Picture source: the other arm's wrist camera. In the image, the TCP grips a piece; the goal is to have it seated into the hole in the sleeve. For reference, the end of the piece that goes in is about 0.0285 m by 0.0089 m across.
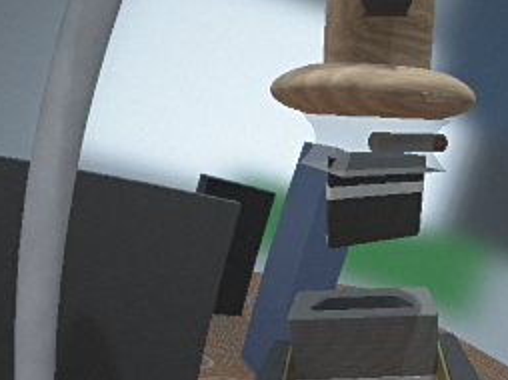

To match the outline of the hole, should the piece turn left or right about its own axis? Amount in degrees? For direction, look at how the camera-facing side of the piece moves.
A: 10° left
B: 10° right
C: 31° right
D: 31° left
D
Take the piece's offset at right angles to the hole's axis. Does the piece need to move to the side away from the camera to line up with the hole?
Yes
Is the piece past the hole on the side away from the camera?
No
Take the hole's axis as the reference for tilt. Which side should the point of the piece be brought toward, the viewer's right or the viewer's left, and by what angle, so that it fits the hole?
The viewer's right, 4°
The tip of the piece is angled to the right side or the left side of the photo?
It is angled to the left side.
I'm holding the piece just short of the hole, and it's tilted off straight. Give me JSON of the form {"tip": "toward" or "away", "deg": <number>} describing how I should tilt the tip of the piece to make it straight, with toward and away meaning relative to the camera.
{"tip": "toward", "deg": 5}
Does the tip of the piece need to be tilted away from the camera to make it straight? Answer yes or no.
no
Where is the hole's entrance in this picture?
(362, 301)
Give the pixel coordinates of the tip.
(368, 237)
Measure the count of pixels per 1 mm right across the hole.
3.3
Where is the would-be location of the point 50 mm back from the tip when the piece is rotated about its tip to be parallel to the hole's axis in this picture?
(362, 47)
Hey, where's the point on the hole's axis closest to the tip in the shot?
(359, 228)
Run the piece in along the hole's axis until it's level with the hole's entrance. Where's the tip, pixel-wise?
(370, 315)
